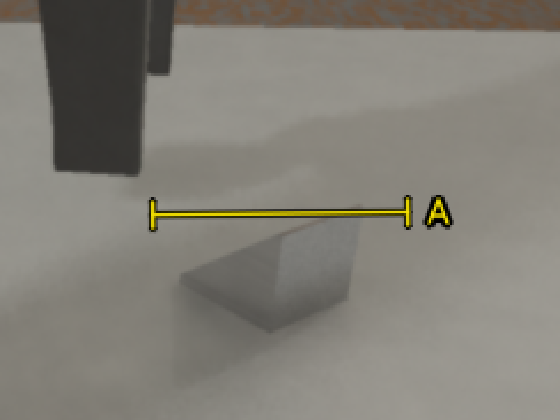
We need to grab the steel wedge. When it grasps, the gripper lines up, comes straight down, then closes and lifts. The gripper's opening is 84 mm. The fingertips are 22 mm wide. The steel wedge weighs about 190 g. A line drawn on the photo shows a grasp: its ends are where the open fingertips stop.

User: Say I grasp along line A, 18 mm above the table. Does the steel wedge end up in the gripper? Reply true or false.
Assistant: false
